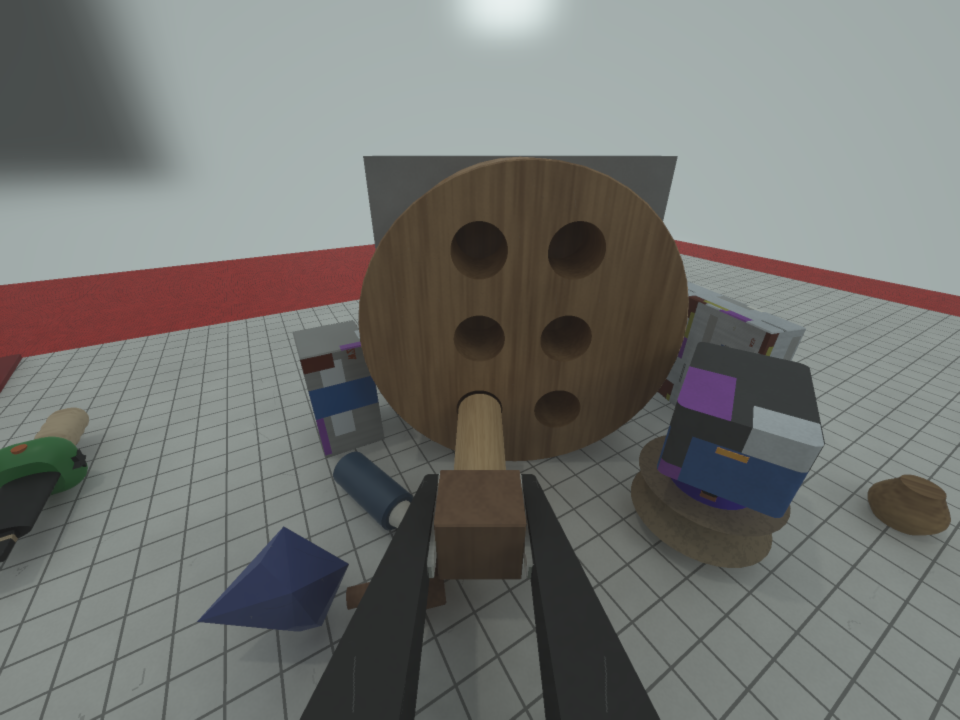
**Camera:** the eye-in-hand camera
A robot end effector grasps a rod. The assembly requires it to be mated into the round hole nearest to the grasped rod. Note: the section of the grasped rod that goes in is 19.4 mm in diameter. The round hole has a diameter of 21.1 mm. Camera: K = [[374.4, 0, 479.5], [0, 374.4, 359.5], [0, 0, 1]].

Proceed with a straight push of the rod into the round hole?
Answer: Yes. It's lined up and straight, so slide it straight in.
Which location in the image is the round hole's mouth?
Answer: [479, 409]
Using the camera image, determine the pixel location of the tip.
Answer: [479, 411]
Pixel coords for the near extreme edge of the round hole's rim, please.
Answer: [479, 390]
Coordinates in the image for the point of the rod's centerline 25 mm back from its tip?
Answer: [479, 449]
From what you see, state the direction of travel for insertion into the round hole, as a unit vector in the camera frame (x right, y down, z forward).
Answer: [0.00, -0.49, 0.87]
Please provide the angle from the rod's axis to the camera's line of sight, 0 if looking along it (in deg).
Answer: 37
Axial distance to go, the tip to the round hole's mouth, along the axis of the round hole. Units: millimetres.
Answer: 1.2 mm
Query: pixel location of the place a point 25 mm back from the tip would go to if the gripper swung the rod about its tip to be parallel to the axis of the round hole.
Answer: [479, 449]
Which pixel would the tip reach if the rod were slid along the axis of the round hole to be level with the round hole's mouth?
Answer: [479, 410]
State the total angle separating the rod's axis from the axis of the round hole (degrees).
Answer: 0
